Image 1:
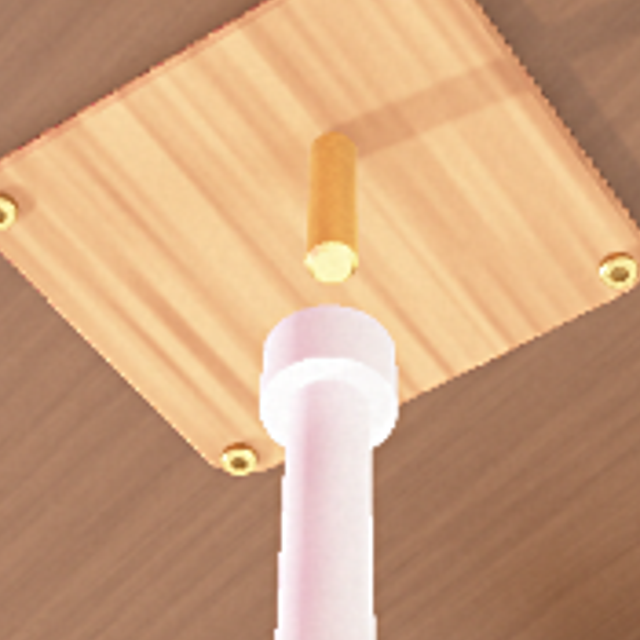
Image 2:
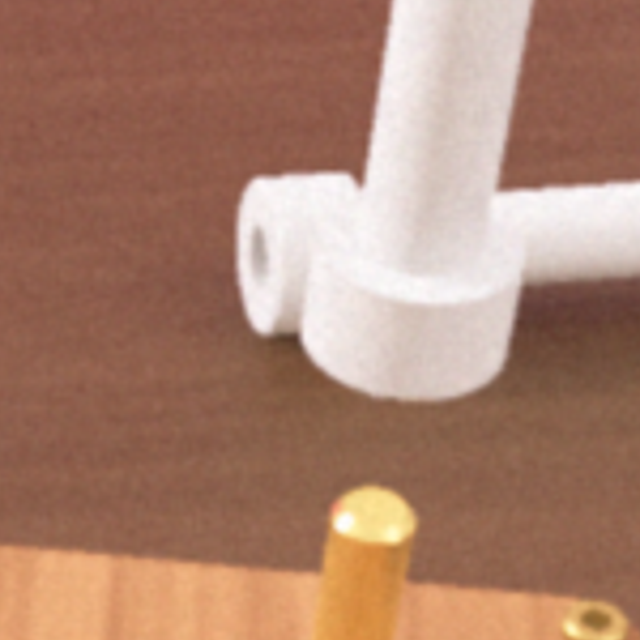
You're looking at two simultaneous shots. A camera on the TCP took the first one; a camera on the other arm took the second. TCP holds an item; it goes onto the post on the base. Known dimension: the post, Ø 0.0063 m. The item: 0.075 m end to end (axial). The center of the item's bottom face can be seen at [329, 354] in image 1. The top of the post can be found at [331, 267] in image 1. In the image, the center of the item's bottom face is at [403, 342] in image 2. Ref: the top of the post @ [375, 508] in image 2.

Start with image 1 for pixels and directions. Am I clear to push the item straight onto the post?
Yes. It's lined up and straight, so push it straight on.
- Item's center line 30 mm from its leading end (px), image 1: [326, 573]
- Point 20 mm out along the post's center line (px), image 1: [330, 384]
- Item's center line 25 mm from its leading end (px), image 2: [456, 34]
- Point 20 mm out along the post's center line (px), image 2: [414, 288]
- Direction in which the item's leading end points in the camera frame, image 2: [-0.04, 0.73, 0.68]
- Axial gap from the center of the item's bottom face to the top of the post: 15.3 mm
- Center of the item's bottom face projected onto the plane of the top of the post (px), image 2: [374, 507]
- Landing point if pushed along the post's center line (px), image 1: [330, 267]
